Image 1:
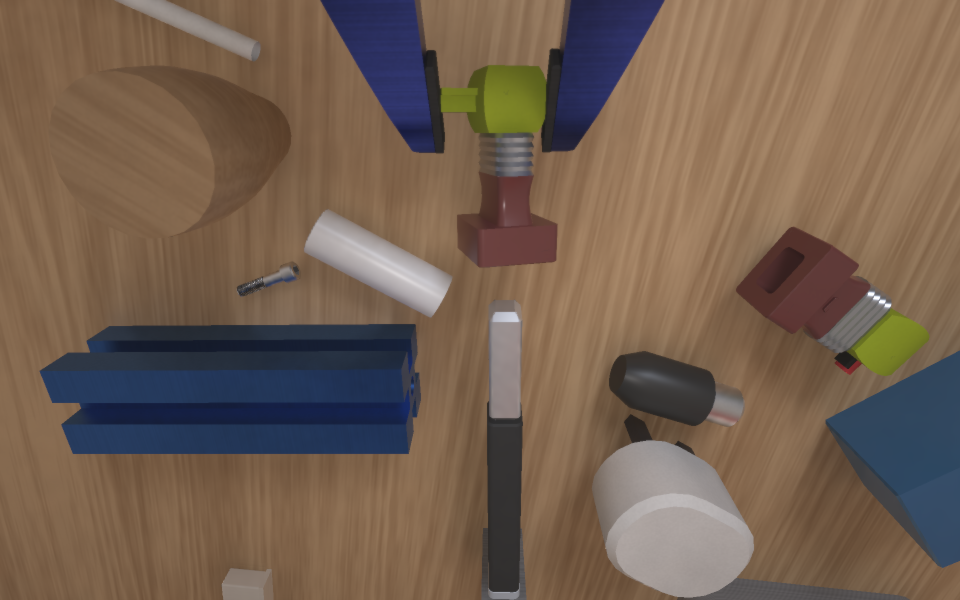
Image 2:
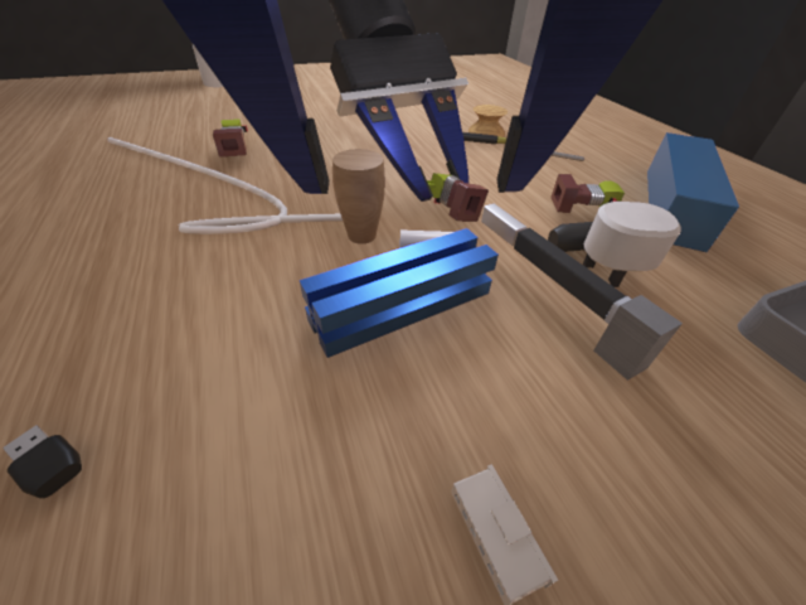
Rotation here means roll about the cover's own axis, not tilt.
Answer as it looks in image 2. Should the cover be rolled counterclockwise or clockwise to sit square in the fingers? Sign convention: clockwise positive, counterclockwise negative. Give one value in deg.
-16.8

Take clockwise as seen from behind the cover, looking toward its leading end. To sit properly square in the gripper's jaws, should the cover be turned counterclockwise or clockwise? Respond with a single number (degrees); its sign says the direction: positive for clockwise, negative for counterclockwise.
16.8
